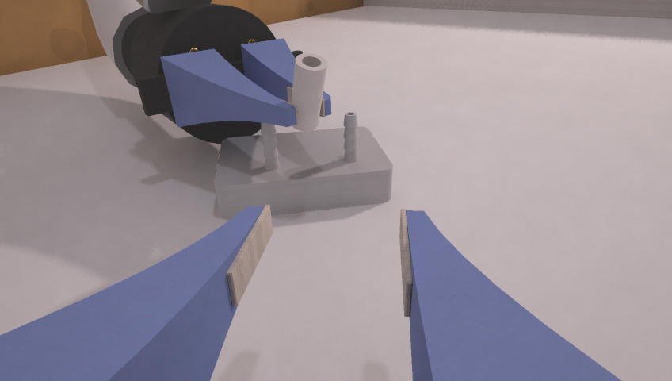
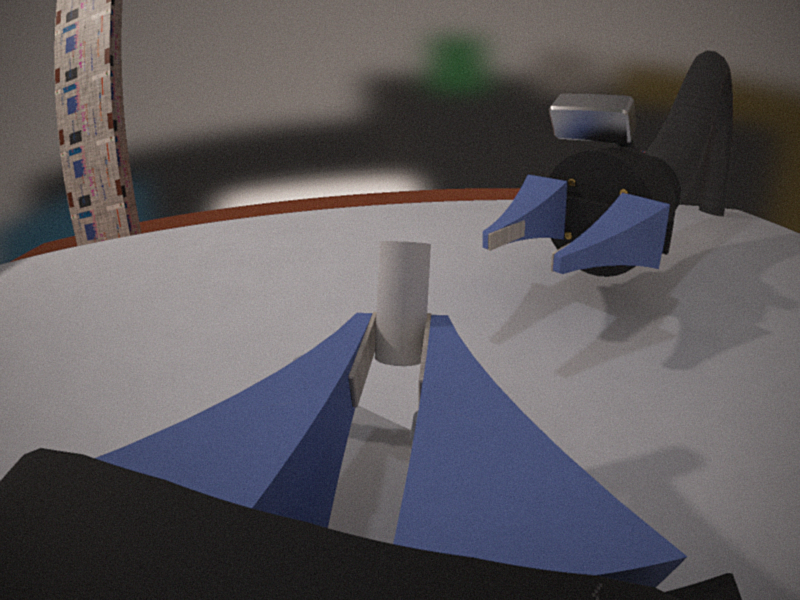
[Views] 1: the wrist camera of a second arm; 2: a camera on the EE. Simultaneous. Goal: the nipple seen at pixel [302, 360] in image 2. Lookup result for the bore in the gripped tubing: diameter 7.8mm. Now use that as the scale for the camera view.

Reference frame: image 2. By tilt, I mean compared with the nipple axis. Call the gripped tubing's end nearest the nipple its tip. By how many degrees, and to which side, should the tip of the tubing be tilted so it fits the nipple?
8° to the right
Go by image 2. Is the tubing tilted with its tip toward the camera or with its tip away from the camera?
It's tilted 18° with its tip toward the camera.
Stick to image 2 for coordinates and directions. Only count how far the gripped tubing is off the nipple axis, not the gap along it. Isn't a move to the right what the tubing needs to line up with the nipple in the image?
No
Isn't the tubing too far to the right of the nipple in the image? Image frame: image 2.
Yes
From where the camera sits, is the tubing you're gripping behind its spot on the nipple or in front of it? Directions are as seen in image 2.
In front
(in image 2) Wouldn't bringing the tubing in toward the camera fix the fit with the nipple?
No
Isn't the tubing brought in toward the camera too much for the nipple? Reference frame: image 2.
Yes
